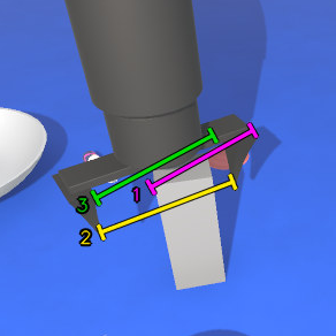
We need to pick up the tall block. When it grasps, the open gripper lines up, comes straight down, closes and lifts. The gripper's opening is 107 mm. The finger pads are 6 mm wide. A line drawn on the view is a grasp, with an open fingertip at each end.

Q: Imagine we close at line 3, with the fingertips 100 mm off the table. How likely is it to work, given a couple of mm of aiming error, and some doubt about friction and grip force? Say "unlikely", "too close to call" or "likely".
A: unlikely
